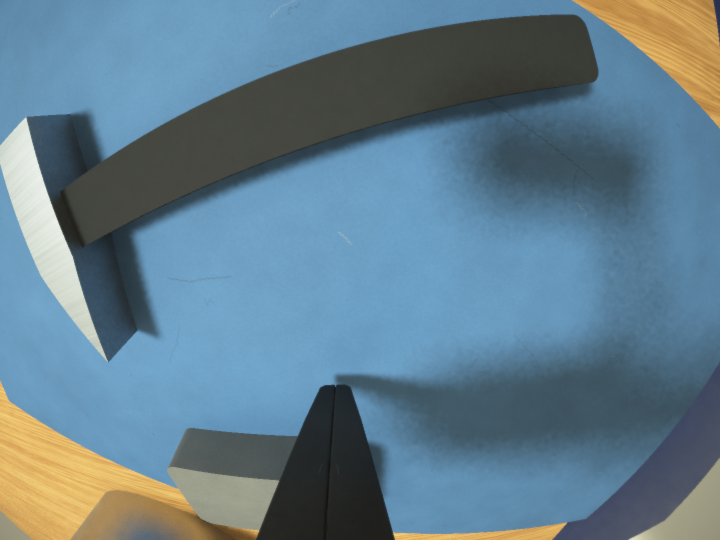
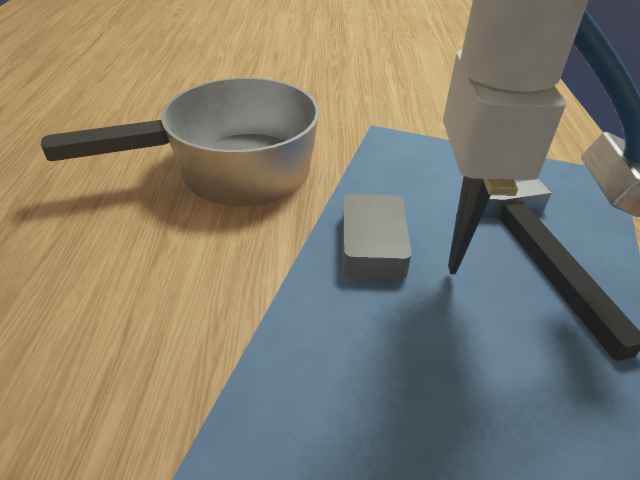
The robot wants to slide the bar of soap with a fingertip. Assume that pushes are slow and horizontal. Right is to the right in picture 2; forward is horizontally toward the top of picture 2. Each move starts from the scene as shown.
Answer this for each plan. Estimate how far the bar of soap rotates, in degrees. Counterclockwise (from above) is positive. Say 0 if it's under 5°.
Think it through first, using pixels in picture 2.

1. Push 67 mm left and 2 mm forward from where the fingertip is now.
Center of mass: [374, 234]
Path: [451, 270] to [367, 268]
Looking along the push, its line passes 35 mm left of the center of mass.
Pushing on the left turns it clockwise.
Answer: -32

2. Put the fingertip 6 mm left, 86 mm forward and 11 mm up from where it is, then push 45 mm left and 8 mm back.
Center of mass: [374, 234]
Path: [428, 195] to [380, 199]
Looking along the push, its line passes 39 mm right of the center of mass.
Pushing on the right turns it counterclockwise.
Answer: 15

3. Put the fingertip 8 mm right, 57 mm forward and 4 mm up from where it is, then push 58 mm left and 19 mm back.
Center of mass: [374, 234]
Path: [448, 221] to [385, 234]
Looking along the push, its line passes 2 mm left of the center of mass.
That leaves almost no lever to turn it.
Answer: 0

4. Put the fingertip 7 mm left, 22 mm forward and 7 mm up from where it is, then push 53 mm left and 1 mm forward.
Center of mass: [374, 234]
Path: [439, 245] to [374, 243]
Looking along the push, its line passes 14 mm left of the center of mass.
Pushing on the left turns it clockwise.
Answer: -17

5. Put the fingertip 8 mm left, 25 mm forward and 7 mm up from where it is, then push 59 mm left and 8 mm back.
Center of mass: [374, 234]
Path: [437, 243] to [367, 249]
Looking along the push, its line passes 19 mm left of the center of mass.
Pushing on the left turns it clockwise.
Answer: -32

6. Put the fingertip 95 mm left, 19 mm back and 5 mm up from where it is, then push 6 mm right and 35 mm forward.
Center of mass: [374, 234]
Path: [333, 281] to [340, 250]
Looking along the push, its line passes 25 mm left of the center of mass.
The fingertip meets that side 72° from head-on, so it slides along it, and the force ends up near the center of mass.
Answer: 0
